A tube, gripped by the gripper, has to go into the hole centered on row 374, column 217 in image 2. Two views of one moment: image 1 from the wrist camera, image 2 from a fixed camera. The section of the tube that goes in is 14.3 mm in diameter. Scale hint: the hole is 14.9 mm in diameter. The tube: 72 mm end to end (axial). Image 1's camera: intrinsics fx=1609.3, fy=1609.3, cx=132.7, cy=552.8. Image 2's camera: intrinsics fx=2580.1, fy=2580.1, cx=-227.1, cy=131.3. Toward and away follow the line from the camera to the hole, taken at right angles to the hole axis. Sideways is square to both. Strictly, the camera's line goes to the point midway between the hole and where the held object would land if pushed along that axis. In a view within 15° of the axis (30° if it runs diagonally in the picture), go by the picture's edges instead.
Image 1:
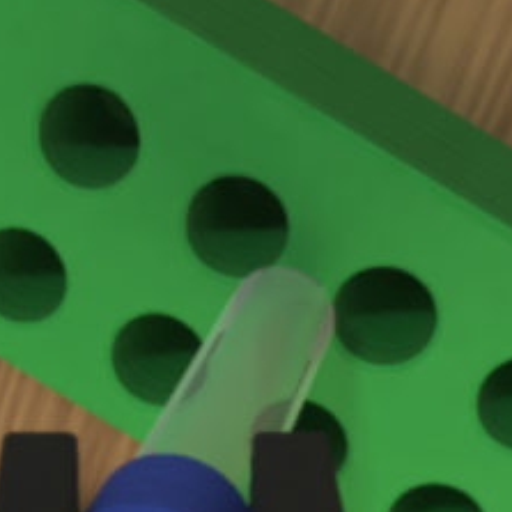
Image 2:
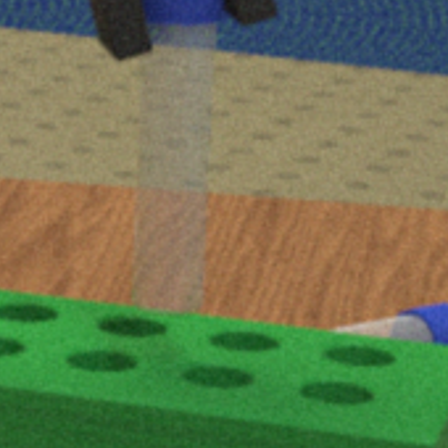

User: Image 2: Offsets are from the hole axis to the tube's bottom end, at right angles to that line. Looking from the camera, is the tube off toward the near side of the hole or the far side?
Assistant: Far side
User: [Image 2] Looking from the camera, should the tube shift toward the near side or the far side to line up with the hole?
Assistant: Near side
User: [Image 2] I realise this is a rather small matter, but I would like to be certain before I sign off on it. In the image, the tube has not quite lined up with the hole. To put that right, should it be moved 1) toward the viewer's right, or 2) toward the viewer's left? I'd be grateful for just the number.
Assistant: 1
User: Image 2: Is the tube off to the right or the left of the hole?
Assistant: It's off to the left.
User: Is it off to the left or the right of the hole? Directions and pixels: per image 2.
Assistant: left
